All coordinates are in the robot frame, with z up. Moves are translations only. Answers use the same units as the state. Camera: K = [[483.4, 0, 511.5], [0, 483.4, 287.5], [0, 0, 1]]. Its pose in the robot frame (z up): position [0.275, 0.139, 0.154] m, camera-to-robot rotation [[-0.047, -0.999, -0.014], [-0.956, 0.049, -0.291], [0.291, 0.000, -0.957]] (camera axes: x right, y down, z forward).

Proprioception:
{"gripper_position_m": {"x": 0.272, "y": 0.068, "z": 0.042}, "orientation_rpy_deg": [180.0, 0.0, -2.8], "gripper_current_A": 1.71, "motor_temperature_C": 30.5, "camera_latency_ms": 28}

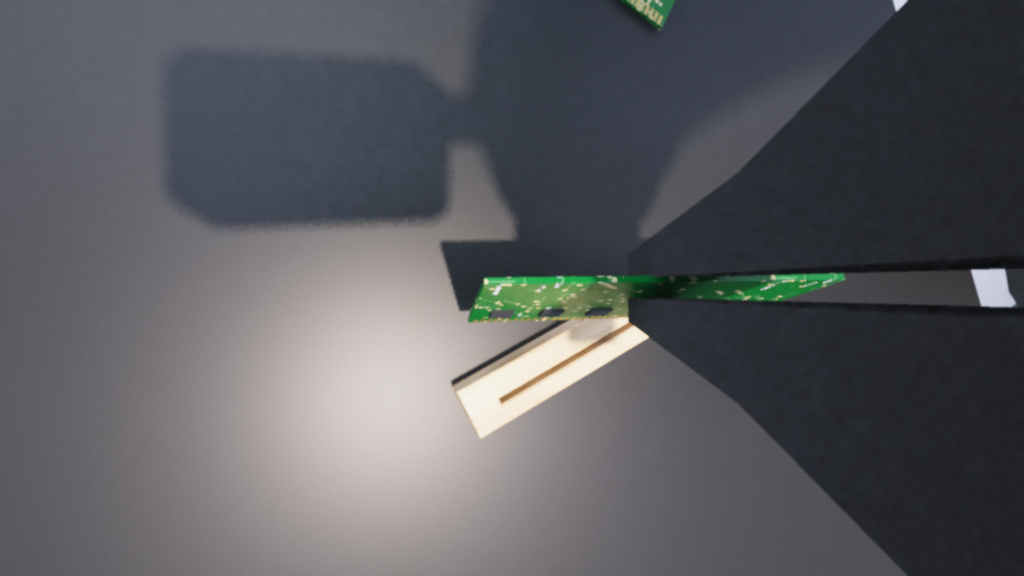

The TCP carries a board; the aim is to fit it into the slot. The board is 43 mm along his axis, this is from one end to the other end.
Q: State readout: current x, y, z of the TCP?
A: {"x": 0.272, "y": 0.068, "z": 0.042}
